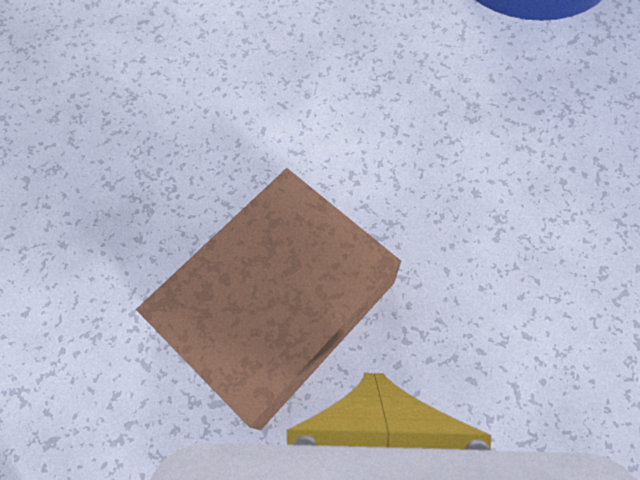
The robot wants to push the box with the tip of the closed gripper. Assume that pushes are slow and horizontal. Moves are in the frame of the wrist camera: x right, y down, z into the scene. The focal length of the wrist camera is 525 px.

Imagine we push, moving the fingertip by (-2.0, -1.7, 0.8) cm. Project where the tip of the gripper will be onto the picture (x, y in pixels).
(307, 321)

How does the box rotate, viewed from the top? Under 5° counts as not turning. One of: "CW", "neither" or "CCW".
neither
